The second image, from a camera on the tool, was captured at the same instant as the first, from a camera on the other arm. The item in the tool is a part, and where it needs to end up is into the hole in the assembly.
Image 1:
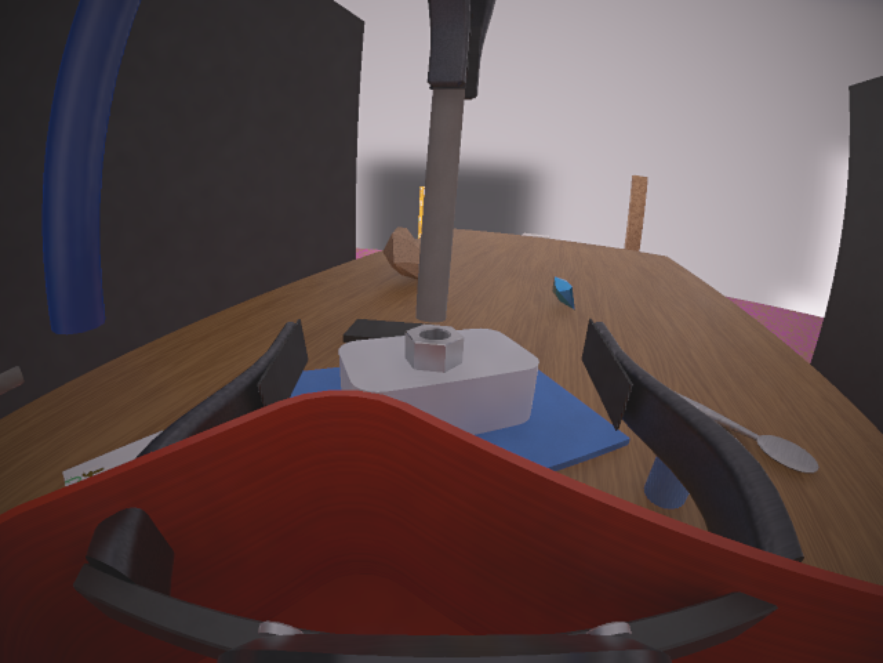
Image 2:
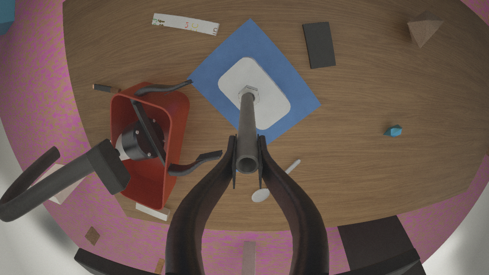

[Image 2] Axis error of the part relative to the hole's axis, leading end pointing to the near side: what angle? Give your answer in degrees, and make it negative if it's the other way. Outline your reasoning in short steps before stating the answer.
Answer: Leading end at [247, 98]
50 mm back along its center line: [247, 115]
If it were straight, that would be at [244, 114]
The difference has a component of 0.4 px to the far side
At about 1.09 px/mm, that's 0.4 / 1.09 = 0.4 mm
Its rear end leans asin(0.4 / 50) = 0° that way
Final answer: 0
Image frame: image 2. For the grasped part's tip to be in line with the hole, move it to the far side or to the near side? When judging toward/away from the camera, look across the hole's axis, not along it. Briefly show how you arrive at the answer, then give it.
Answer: Image 2: leading end at [247, 98], hole at [248, 98]
Image 1: leading end at [430, 317], hole at [434, 333]
Let g be the gap along the axis, d the offset away from image 2's camera, and s the offset to the right in image 2
s ≈ -1.8 mm
In image 2 it looks 1.0 mm out along the axis: 0.27 g + 0.96 d + 0.01 s = 1.0
In image 1 it looks 6.7 mm out along the axis: 0.93 g - 0.17 d + 0.31 s = 6.7
Solving: g = 7.6 mm, d = -1.1 mm
Final answer: Far side
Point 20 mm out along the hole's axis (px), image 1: [436, 289]
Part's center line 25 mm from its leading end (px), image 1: [435, 259]
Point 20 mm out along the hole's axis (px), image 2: [248, 103]
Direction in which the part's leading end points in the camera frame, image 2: [0.01, -0.49, 0.87]
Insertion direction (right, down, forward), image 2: [0.06, -0.47, 0.88]
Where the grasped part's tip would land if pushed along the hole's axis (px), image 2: [247, 96]
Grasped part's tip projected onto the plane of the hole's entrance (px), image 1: [430, 334]
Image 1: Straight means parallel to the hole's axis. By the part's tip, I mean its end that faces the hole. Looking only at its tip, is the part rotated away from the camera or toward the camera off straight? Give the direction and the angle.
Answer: Toward the camera, 2°
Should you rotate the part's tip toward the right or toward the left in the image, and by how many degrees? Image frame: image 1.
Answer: Toward the right, 2°
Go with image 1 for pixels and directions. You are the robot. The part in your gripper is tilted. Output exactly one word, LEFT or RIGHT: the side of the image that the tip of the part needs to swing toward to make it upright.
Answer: RIGHT
